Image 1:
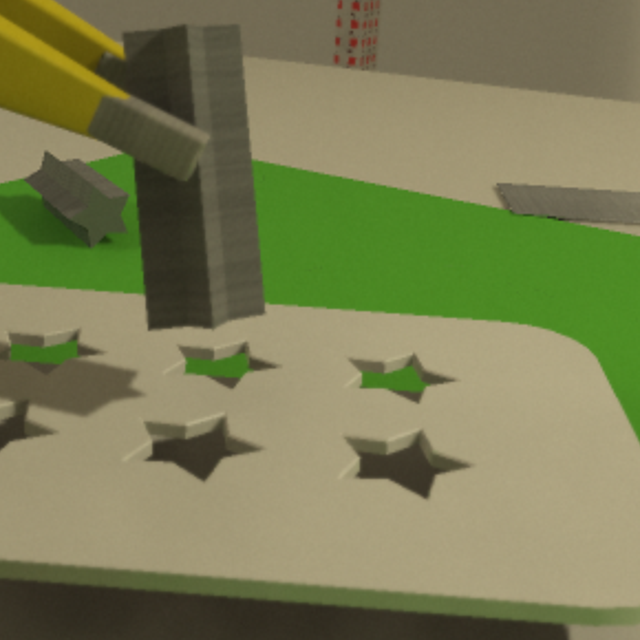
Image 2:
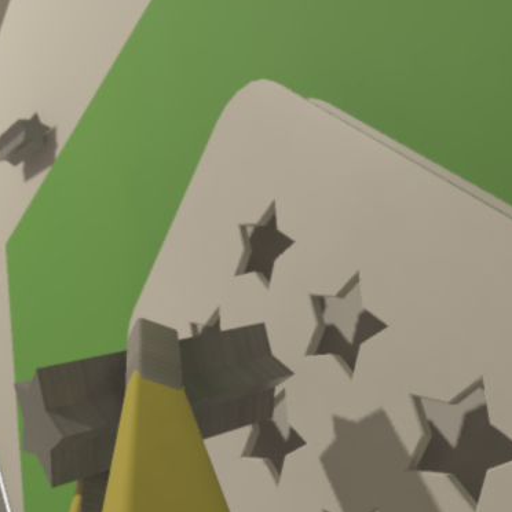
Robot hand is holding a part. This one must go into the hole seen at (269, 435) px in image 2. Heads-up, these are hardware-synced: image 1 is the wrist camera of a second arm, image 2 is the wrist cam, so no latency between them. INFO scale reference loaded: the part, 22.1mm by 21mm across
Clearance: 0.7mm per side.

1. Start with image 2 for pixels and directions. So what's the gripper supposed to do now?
Swing the part's back end 14° toward the top of the picture, pivoting on its tip. Shift the part 16.2 mm toward the bottom of the picture and 15.2 mm further from the camera. Then guide it straight in.
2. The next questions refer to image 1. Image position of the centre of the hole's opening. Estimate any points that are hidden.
(219, 361)
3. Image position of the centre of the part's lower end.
(205, 319)
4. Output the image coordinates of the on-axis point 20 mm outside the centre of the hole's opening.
(224, 271)
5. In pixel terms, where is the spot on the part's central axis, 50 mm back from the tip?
(182, 57)
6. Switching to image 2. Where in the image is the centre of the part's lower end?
(257, 368)
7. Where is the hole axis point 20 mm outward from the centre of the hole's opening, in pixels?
(209, 435)
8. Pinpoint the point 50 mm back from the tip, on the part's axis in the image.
(62, 418)
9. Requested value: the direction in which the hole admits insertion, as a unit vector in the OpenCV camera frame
[0.86, 0.10, 0.50]
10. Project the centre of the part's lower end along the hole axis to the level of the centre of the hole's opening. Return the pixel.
(312, 372)
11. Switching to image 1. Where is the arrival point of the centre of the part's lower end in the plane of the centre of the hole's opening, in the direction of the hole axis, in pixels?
(200, 407)
